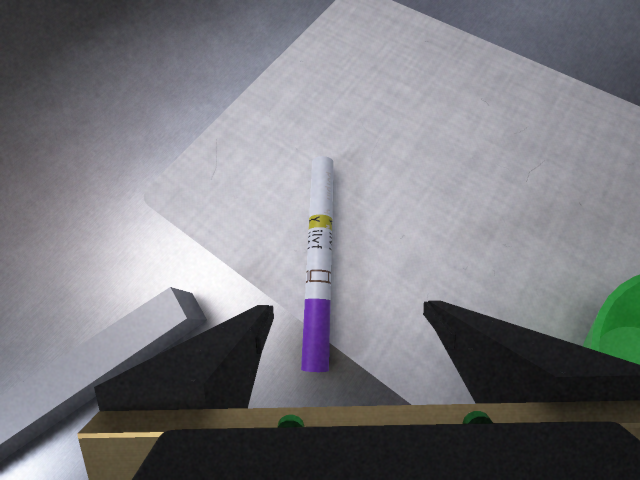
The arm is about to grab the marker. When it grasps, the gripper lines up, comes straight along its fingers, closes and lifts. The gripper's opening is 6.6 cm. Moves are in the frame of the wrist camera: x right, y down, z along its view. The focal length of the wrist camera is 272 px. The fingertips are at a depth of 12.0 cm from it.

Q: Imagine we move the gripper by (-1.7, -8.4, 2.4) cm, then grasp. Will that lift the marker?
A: No.

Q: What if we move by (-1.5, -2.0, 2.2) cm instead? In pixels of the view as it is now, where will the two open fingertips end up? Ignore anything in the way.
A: (252, 262) and (378, 259)

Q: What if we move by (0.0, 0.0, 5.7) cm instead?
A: (288, 288) and (389, 286)

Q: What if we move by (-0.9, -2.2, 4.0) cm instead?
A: (270, 256) and (382, 253)

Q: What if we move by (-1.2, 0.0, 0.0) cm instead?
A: (246, 311) and (395, 307)
